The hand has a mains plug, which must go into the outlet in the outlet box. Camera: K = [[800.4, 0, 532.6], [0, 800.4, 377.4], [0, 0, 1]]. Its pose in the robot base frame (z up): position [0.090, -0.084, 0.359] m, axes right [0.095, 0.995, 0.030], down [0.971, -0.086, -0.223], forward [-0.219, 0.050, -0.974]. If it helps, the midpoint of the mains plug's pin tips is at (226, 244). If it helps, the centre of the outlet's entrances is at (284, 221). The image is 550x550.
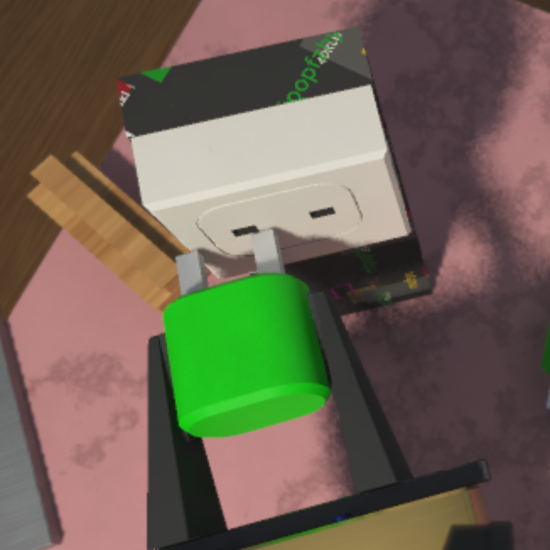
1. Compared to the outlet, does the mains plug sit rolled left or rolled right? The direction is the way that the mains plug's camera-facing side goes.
Left
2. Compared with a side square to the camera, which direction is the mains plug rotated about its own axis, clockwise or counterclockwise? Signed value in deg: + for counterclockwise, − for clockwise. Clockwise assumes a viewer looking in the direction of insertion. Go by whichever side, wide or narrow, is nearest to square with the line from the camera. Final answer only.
19
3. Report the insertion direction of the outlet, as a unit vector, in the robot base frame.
[-0.99, -0.17, 0.00]
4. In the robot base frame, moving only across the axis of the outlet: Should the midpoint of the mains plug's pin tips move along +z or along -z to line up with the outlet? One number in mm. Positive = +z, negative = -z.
3
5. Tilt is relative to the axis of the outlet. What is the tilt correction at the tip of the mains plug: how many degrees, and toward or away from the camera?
5° toward the camera
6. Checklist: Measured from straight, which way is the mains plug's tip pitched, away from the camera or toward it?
The tip is pitched 5° away from the camera.
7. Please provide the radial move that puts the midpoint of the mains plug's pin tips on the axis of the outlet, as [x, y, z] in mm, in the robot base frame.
[-3.0, 17.3, 2.8]
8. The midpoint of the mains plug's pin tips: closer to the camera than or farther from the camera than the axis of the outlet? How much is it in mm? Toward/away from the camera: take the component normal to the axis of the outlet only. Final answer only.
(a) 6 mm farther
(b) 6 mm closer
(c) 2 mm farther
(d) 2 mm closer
a
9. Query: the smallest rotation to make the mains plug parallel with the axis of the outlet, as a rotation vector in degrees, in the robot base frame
[-1, 5, 0]
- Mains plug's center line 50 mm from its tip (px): (256, 408)
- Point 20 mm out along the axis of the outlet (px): (298, 286)
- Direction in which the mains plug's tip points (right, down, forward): [-0.27, -0.92, 0.29]
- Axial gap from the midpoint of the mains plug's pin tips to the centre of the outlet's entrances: 1 mm
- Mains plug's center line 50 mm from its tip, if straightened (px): (260, 411)
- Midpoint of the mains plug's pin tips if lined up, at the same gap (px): (285, 226)
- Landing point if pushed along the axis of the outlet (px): (225, 240)
